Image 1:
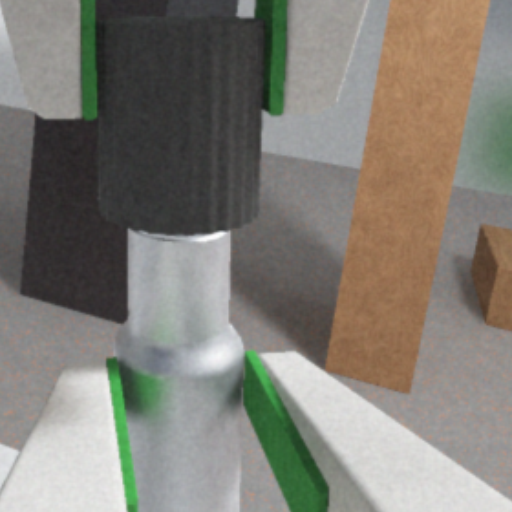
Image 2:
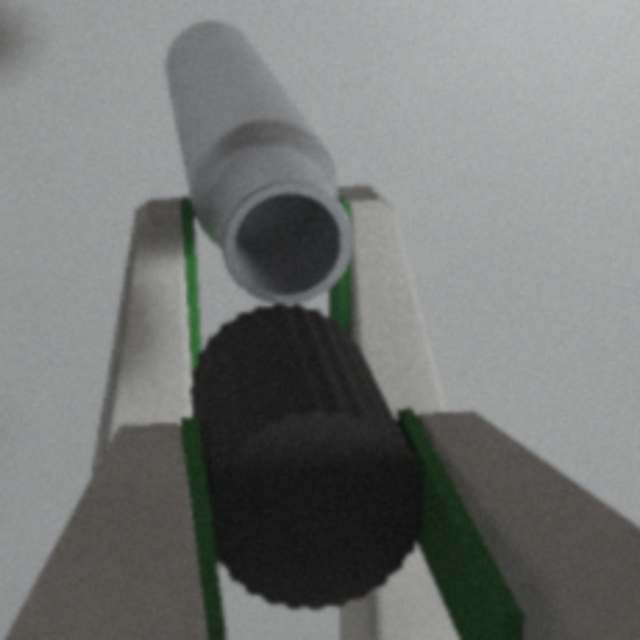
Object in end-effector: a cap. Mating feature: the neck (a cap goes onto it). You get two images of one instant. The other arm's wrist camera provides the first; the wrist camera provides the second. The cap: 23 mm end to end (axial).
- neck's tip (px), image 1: (178, 221)
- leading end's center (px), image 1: (177, 207)
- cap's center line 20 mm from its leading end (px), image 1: (179, 44)
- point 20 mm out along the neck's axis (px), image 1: (179, 84)
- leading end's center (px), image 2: (279, 386)
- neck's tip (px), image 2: (288, 244)
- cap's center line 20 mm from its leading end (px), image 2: (311, 494)
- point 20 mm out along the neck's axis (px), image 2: (320, 320)
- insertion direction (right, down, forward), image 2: [-0.07, -0.21, 0.98]
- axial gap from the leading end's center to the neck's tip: 6.7 mm
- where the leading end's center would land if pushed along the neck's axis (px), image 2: (270, 358)
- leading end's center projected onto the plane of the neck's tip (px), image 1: (177, 258)
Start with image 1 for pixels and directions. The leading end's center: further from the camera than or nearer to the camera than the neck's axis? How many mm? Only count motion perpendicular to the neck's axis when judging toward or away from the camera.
nearer, 13.9 mm
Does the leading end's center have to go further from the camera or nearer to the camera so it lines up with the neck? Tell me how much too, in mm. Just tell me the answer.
further, 13.9 mm
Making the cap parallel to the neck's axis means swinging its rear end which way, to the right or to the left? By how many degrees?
0.0°
